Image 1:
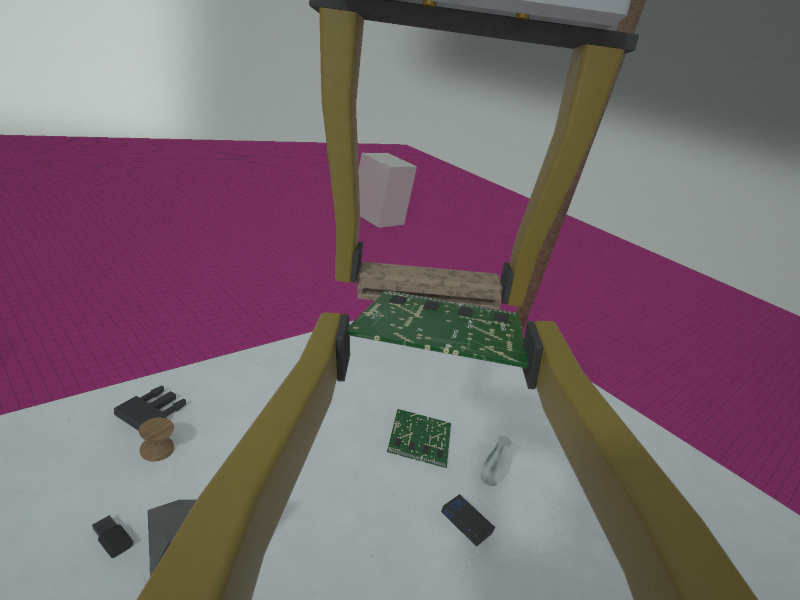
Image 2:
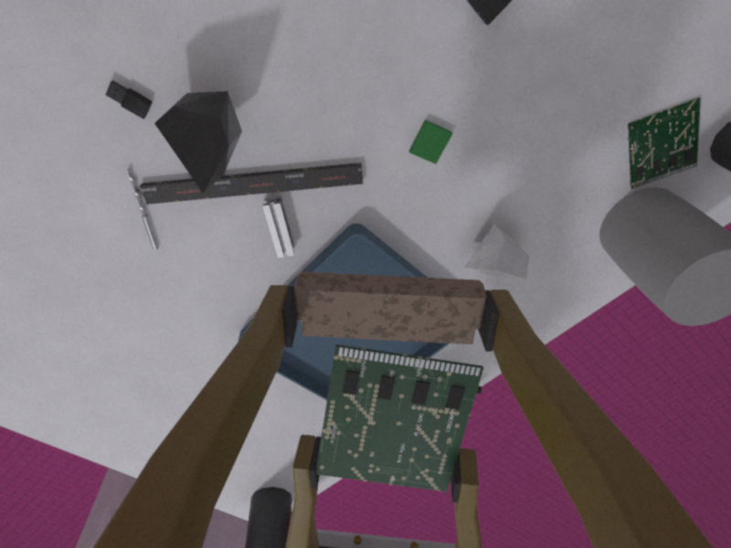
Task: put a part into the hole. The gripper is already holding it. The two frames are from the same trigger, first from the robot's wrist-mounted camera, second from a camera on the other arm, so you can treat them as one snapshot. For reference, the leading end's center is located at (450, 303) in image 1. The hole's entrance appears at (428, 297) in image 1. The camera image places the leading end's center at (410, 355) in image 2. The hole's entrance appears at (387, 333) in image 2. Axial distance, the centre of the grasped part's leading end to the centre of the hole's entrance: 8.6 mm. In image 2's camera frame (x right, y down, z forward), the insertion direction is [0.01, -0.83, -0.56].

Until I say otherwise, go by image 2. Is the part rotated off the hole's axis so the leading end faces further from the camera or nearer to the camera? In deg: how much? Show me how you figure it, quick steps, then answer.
Leading end at (410, 355)
50 mm back along its center line: (387, 456)
If it were straight, that would be at (402, 438)
The difference has a component of 22.1 px nearer to the camera
At about 1.96 px/mm, that's 22.1 / 1.96 = 11.3 mm
Its tail end leans asin(11.3 / 50) = 13° that way, so its leading end points further from the camera
=> 13° further
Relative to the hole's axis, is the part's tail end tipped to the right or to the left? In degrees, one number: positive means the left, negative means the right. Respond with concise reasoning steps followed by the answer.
Leading end at (410, 355)
50 mm back along its center line: (387, 456)
If it were straight, that would be at (402, 438)
The difference has a component of 14.3 px to the left
At about 2.3 px/mm, that's 14.3 / 2.3 = 6.2 mm
Its tail end leans asin(6.2 / 50) = 7° that way, so its leading end points to the right
=> 7
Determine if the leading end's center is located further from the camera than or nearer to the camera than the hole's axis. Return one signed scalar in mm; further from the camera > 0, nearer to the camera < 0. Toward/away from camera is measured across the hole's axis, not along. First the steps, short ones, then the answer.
Image 2: leading end at (410, 355), hole at (387, 333)
Image 1: leading end at (450, 303), hole at (428, 297)
Let g be the gap along the axis, d the offset away from image 2's camera, and s the offset to the right in image 2
s ≈ 9.5 mm
In image 2 it looks 8.1 mm out along the axis: 0.76 g - 0.65 d + 0.02 s = 8.1
In image 1 it looks 2.1 mm out along the axis: 0.44 g + 0.9 d + 0.03 s = 2.1
Solving: g = 8.6 mm, d = -2.2 mm
=> -2.2
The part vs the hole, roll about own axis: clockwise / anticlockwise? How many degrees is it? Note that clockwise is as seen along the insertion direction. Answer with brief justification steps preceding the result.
Across its leading end, its midline runs from (338, 345) to (481, 366)
Matched to the hole, that would run from (338, 344) to (481, 367)
So it's rolled about 2° clockwise
=> 2° clockwise
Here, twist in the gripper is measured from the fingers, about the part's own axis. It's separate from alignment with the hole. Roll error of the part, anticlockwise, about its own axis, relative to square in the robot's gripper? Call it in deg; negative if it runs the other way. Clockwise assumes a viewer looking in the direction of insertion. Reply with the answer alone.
-6
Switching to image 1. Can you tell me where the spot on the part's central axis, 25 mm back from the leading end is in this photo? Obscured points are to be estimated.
(445, 317)
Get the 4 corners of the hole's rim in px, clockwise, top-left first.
(363, 288), (495, 301), (494, 306), (363, 294)
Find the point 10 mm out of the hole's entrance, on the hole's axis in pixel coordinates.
(428, 307)
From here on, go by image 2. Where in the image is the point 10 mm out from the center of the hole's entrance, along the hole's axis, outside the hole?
(386, 352)
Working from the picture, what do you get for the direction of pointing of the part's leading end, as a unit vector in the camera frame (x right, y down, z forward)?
[0.16, -0.92, -0.36]
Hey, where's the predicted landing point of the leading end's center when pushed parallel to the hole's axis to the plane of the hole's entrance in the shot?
(411, 339)
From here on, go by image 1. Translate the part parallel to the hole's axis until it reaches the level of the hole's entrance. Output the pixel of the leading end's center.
(450, 294)
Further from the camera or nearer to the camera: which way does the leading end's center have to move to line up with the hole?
further
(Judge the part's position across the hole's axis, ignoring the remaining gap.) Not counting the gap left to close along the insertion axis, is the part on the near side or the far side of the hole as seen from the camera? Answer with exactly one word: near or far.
near
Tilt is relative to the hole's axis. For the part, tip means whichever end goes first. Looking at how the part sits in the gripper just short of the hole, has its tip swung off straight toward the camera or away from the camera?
Its tip has swung 14° away from the camera.
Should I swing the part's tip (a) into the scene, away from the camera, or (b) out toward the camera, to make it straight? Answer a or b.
b
